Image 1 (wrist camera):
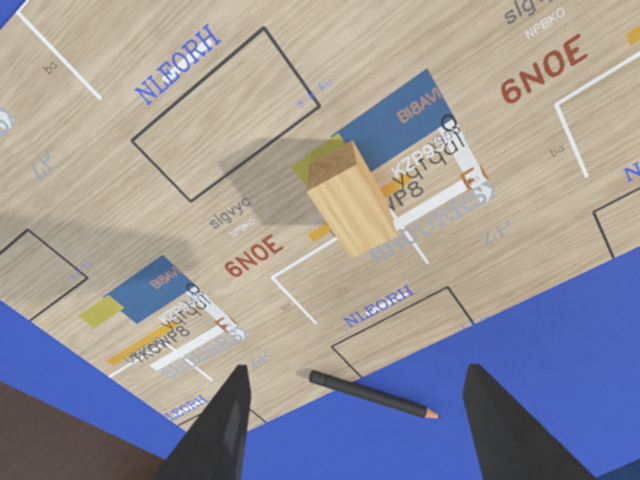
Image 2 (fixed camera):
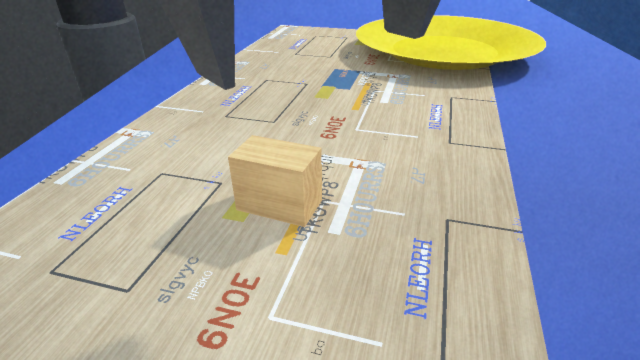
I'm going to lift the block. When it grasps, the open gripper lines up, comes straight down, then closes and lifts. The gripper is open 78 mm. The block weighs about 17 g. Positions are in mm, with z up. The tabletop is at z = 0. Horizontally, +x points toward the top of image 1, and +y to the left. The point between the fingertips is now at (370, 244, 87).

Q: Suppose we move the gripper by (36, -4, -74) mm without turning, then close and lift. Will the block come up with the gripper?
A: Yes
